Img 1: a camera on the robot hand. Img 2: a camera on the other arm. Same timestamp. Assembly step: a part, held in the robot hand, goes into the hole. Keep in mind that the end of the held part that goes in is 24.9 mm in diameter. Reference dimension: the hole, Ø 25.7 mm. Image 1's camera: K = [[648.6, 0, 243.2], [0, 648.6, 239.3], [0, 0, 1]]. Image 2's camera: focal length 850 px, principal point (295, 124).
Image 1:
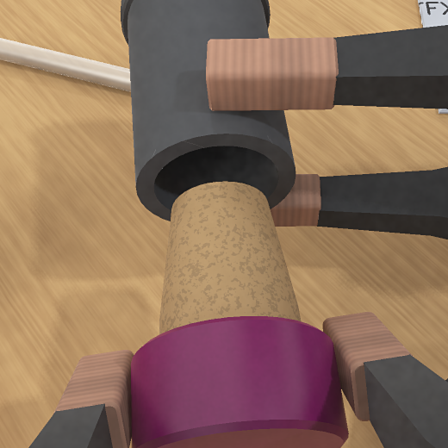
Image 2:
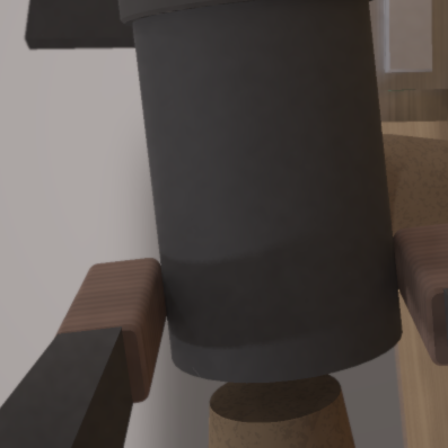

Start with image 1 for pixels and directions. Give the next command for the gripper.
Shift the part 3 mm farther from the camera. Then guide it straight in.
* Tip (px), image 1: (220, 209)
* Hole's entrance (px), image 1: (216, 185)
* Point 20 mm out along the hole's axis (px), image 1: (227, 271)
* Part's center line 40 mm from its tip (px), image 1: (237, 412)
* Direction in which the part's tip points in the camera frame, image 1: [-0.09, -0.87, 0.49]
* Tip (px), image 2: (275, 393)
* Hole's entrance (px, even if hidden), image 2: (287, 339)
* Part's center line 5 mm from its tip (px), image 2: (278, 426)
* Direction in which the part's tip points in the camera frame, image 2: [-0.10, -0.99, -0.09]
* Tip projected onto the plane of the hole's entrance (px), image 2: (269, 342)
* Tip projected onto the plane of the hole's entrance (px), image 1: (216, 177)
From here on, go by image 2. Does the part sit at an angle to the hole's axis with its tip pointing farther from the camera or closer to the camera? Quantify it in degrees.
Closer, 2 degrees
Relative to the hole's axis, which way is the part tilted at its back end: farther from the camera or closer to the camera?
Farther
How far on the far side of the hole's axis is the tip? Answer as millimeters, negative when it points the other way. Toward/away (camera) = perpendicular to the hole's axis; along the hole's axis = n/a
0
